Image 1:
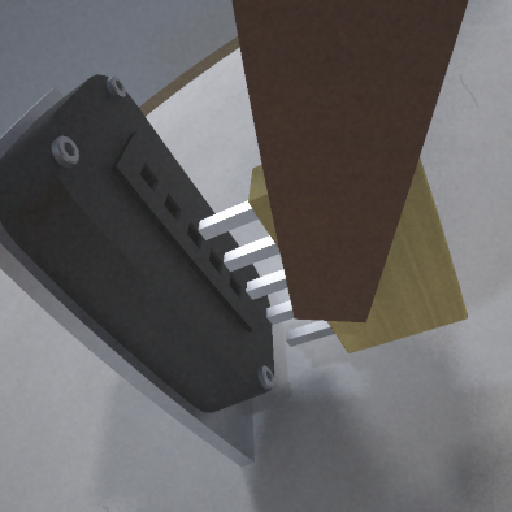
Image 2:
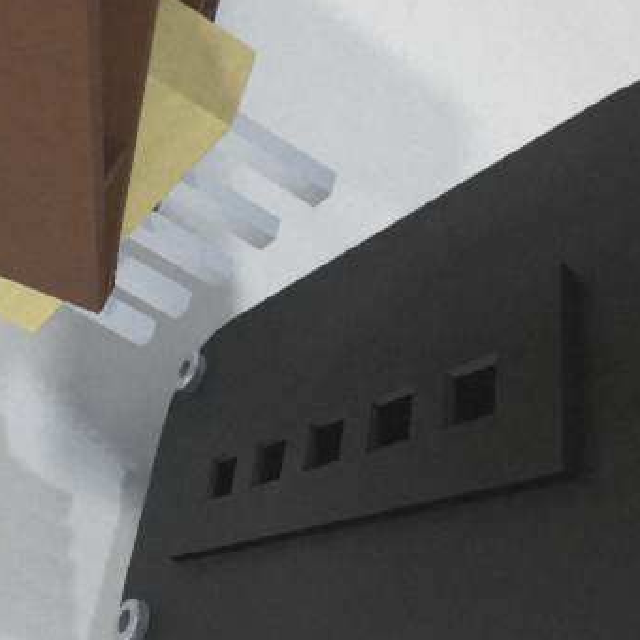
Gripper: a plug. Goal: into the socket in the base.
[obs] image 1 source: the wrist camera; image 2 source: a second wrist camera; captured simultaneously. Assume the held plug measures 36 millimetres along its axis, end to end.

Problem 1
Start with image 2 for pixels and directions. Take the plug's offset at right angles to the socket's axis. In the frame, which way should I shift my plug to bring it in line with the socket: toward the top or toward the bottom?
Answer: bottom
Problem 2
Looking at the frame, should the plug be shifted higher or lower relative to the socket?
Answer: Lower
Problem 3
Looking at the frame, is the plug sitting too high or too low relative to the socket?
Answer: Too high
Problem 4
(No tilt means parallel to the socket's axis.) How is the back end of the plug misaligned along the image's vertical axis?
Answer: Tilted up
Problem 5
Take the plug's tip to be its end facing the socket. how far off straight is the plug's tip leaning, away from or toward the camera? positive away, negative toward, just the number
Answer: -5°
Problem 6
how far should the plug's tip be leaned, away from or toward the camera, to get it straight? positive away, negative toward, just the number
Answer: +5°
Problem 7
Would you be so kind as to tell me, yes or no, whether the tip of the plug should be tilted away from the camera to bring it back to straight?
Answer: Yes
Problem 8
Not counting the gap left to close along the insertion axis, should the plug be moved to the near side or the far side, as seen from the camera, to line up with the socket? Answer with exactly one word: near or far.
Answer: near
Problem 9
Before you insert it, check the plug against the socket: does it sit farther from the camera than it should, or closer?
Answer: Farther
